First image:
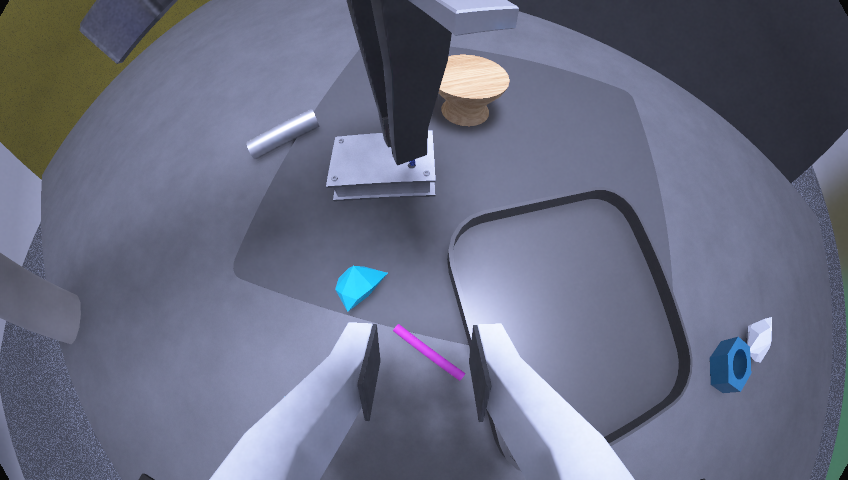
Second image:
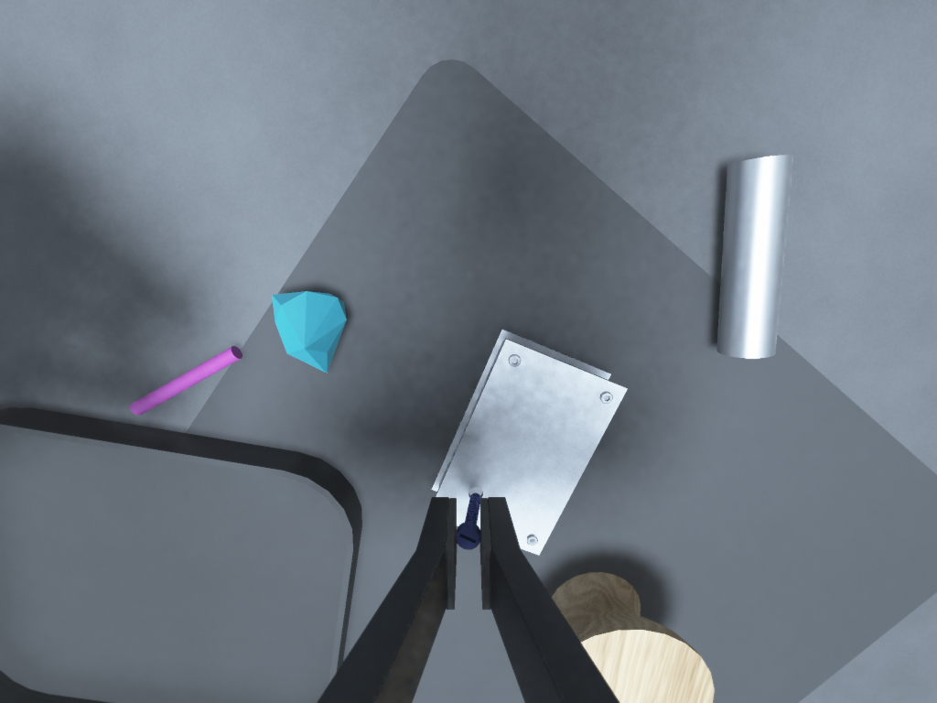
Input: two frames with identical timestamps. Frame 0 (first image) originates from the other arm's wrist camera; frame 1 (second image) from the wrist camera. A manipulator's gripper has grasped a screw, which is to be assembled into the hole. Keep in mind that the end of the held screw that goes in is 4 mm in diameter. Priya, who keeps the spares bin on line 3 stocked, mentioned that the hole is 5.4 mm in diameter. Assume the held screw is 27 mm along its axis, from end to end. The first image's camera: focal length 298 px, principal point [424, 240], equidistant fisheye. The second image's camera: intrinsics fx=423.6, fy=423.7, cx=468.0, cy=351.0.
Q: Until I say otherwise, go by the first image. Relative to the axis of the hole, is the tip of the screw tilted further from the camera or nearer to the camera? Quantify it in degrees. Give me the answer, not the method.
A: 8° further
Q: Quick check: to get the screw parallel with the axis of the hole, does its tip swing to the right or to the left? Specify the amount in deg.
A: Hard to tell from this view: probably between 18° left and 10° right. A closer look or another angle would help.
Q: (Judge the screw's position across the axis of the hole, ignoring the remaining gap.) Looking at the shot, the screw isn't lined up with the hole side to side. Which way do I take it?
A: Left
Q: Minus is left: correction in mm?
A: -0.8 mm
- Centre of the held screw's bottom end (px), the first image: [412, 163]
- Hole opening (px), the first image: [411, 165]
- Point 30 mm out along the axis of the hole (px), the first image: [408, 133]
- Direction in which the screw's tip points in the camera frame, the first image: [0.11, 0.27, 0.96]
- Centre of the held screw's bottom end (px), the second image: [475, 497]
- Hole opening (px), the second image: [475, 493]
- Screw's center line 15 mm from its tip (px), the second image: [471, 518]
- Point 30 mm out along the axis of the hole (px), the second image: [477, 551]
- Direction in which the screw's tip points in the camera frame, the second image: [0.10, -0.11, 0.99]
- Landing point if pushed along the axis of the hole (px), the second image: [475, 495]
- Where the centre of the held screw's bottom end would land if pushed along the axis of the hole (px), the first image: [412, 165]
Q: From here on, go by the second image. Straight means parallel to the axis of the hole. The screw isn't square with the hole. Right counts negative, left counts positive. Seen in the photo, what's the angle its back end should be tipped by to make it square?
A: -6°
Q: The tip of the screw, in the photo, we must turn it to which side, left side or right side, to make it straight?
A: left
